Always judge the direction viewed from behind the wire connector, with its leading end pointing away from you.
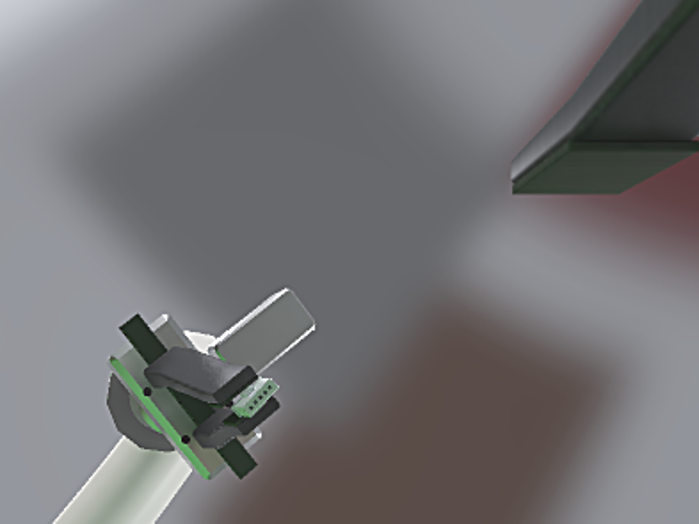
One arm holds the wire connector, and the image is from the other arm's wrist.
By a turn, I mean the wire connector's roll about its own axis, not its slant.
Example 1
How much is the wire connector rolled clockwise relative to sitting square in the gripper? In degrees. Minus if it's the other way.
6.8

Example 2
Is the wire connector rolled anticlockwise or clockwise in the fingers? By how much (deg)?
Clockwise, 6.8°
